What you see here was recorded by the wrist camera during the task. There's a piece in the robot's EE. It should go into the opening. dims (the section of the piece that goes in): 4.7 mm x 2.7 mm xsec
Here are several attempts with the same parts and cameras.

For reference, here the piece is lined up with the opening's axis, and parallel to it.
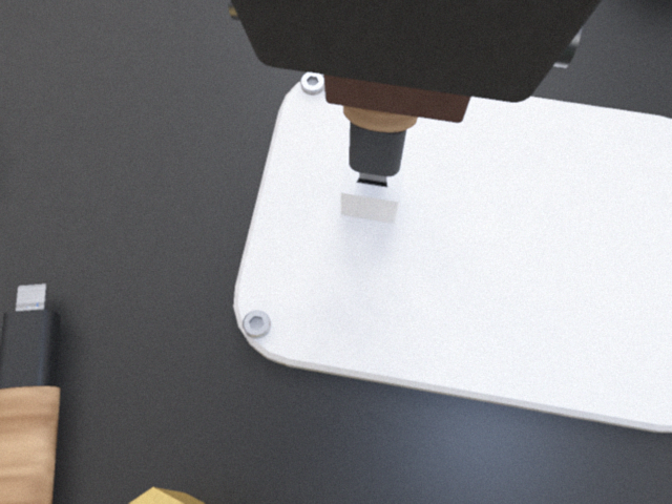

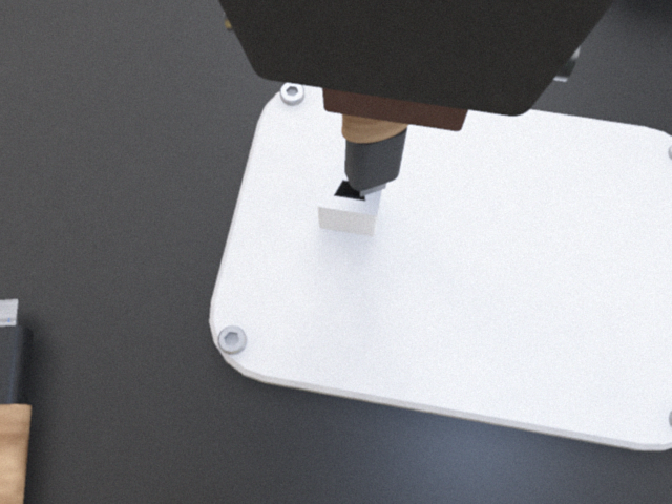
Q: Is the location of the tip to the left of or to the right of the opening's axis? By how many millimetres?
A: 3 mm right
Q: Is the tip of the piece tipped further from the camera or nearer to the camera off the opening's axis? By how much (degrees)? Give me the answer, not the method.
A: 3° nearer
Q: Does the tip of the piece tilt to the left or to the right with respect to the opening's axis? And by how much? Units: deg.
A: 1° left
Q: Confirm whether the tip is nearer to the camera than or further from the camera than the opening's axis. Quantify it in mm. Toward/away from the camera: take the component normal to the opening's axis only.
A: 1 mm further

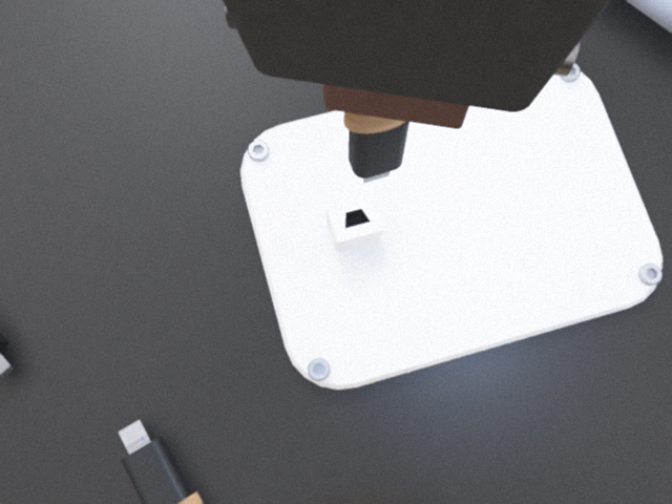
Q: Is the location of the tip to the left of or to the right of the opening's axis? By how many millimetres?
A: 1 mm right
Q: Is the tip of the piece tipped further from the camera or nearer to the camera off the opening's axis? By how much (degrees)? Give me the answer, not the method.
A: 8° nearer
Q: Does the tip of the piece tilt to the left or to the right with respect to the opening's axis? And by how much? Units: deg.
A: 4° right
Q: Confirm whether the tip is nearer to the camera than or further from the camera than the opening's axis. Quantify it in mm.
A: 1 mm further
